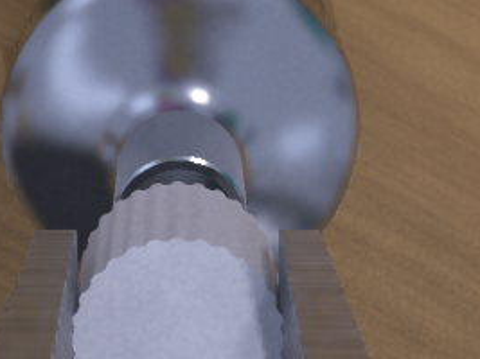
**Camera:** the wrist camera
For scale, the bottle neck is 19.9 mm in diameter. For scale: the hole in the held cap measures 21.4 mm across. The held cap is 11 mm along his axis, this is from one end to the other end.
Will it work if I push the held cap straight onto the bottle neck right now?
Yes. It's lined up and straight, so guide it straight on.
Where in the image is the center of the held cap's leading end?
(178, 275)
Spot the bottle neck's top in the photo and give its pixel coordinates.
(179, 223)
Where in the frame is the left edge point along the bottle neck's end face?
(111, 223)
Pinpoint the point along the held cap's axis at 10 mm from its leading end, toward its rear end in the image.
(177, 332)
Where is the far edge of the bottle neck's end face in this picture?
(179, 289)
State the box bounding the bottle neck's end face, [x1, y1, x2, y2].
[111, 157, 248, 288]
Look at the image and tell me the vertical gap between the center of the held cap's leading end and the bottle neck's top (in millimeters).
10.4 mm
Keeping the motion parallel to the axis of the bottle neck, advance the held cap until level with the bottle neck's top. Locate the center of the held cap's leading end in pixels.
(178, 225)
